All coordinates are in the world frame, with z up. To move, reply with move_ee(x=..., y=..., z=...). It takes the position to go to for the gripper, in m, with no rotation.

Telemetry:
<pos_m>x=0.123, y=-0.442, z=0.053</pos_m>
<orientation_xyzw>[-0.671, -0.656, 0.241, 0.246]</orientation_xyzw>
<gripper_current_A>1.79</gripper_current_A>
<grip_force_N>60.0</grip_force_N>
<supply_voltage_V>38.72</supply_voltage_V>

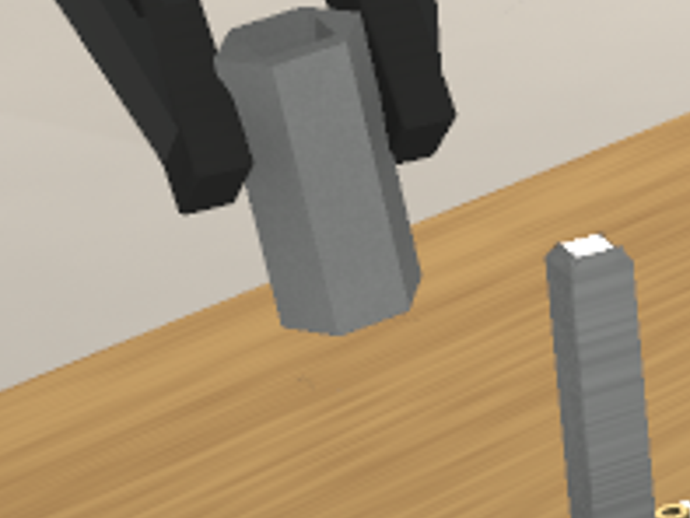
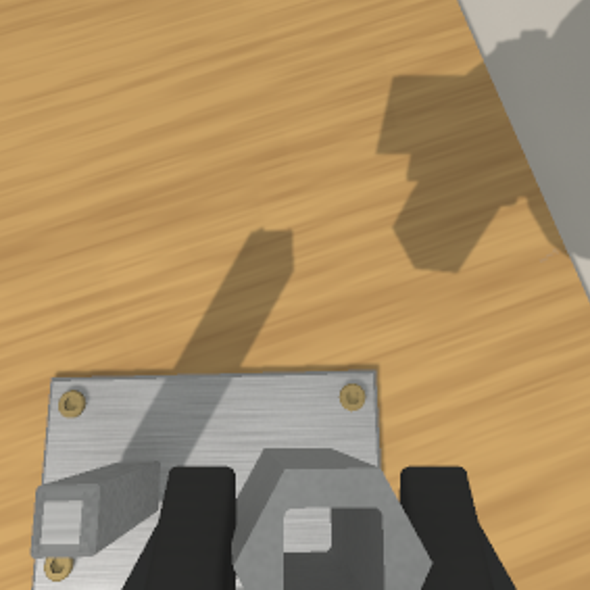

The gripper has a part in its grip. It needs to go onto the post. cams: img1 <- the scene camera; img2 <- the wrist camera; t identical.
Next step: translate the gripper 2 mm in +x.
move_ee(x=0.125, y=-0.442, z=0.053)

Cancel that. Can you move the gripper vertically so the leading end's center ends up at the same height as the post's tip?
move_ee(x=0.123, y=-0.442, z=0.052)

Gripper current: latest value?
1.79 A
